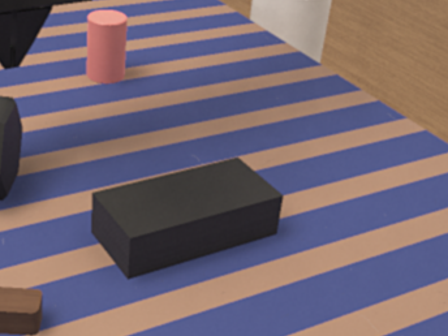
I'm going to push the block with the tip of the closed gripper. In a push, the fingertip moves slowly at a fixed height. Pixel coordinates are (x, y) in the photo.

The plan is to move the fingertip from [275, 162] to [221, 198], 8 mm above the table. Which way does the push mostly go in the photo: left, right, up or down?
left

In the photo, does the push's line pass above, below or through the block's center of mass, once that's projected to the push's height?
Through it

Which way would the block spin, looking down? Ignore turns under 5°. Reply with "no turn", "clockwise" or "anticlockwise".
no turn
